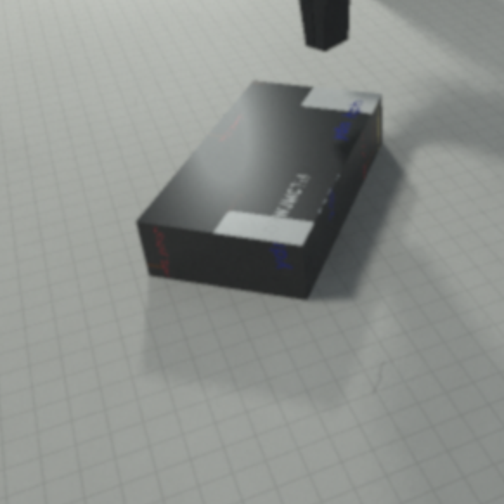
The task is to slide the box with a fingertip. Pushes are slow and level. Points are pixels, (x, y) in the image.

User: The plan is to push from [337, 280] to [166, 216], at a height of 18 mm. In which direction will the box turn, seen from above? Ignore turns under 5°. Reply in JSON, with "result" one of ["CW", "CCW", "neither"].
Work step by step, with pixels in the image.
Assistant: In the image, it goes mostly left.
The center of mass is at [276, 176]. Projected to the push's height, it's at [275, 161].
The push's line passes below the center of mass.
Pushing left, below the center of mass, turns it clockwise.
Answer: {"result": "CW"}
